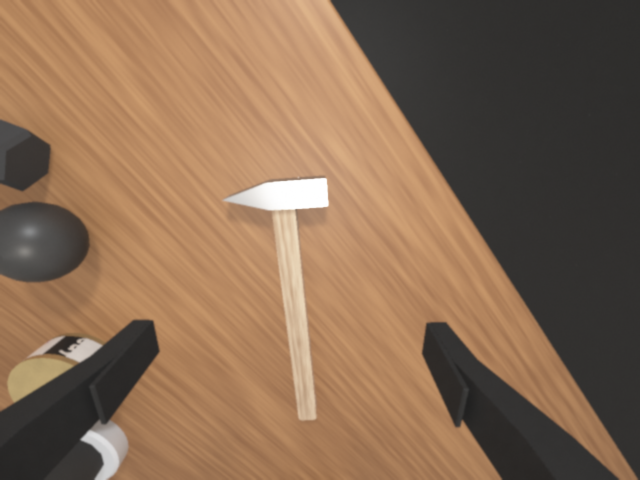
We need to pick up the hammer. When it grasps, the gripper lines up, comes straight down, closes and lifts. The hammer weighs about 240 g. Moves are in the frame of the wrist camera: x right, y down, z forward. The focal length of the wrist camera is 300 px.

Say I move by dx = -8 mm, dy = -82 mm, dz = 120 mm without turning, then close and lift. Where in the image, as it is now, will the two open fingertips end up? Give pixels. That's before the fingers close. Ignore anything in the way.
(233, 175) and (358, 176)

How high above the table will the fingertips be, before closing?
16 mm

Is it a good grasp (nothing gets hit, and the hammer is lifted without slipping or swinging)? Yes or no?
No

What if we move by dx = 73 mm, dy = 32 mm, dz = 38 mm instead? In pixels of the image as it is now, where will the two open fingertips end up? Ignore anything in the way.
(353, 376) and (549, 377)

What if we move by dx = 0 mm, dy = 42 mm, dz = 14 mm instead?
(177, 430) and (411, 432)

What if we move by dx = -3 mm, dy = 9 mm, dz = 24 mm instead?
(178, 338) and (396, 340)
